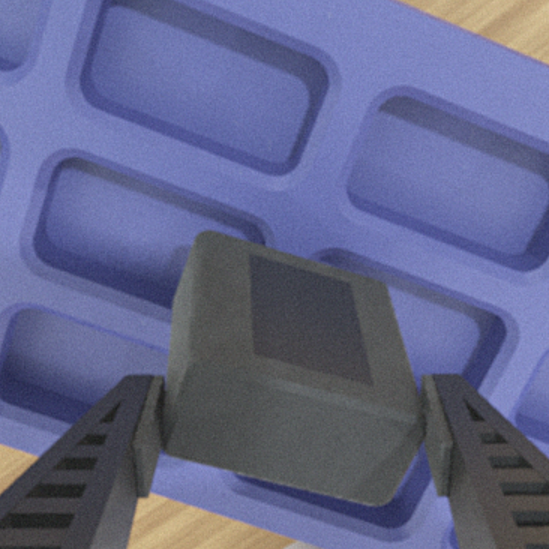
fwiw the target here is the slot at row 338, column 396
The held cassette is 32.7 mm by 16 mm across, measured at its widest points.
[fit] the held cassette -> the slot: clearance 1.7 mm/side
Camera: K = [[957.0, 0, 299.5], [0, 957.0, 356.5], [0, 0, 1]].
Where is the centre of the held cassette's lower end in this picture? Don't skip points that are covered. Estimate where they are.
(281, 295)

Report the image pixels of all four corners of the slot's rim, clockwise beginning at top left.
(319, 250), (517, 325), (467, 419), (276, 351)

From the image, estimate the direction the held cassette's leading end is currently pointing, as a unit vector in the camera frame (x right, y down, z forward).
[-0.07, -0.55, 0.84]

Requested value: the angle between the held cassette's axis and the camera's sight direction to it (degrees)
29.6°

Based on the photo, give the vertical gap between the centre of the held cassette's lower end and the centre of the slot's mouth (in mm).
4.1 mm

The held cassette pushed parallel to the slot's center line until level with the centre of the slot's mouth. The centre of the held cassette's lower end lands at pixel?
(281, 286)

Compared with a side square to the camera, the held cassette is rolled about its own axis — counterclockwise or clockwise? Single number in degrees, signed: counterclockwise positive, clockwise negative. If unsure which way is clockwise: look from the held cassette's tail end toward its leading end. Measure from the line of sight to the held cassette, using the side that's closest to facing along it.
-24.7

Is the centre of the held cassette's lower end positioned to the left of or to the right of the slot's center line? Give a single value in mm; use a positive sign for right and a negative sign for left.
-18.2

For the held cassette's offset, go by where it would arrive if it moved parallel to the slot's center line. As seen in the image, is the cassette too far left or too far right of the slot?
Too far left

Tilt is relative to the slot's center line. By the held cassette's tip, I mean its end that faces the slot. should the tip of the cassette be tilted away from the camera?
yes

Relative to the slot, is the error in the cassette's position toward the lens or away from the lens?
Toward the lens

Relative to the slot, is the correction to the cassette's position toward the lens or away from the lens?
Away from the lens

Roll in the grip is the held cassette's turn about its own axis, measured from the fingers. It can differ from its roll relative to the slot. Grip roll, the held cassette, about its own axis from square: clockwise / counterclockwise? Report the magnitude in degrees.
clockwise, 20.2°

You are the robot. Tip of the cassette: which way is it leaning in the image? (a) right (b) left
b
